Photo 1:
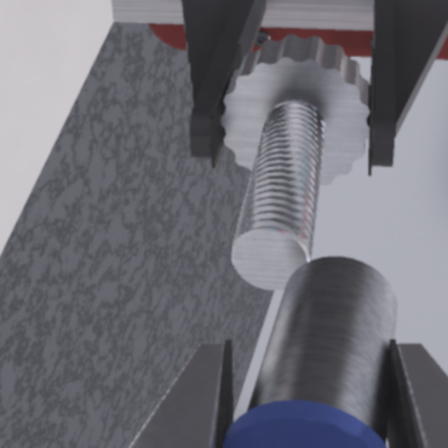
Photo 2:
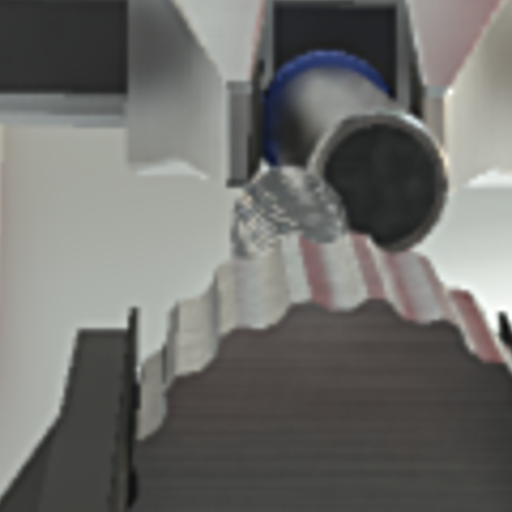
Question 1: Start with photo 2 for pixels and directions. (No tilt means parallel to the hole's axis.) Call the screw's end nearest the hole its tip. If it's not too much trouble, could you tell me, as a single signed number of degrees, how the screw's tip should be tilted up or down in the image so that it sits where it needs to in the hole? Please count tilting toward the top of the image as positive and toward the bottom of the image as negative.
-5°
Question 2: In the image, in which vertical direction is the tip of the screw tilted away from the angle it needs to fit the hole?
Up
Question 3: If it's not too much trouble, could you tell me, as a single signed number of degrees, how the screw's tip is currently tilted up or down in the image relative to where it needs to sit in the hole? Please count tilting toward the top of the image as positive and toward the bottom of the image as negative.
+5°
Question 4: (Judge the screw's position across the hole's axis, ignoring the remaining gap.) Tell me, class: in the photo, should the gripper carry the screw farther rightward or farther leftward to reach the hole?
It should carry it farther rightward.
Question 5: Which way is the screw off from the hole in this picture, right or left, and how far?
Left, 10.9 mm
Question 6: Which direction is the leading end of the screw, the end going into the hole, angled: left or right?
right
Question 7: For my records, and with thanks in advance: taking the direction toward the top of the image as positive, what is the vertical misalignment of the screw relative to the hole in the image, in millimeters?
-2.1 mm
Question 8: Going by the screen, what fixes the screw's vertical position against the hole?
Bring it higher
